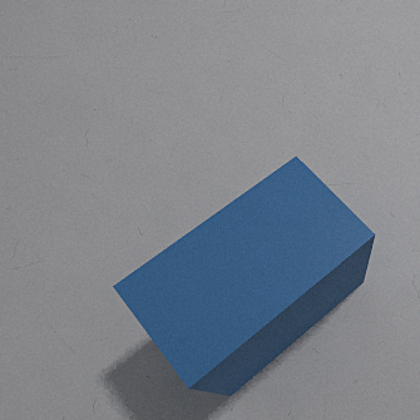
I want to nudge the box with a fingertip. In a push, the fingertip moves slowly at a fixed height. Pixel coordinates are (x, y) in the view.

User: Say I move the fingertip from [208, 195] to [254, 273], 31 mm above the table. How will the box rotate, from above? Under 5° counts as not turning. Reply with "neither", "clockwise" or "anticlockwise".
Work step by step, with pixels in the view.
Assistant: In the view, it goes mostly down.
The center of mass is at [261, 284].
The push's line passes through the center of mass.
Pushing down, through the center of mass, slides it with almost no turn.
Answer: neither
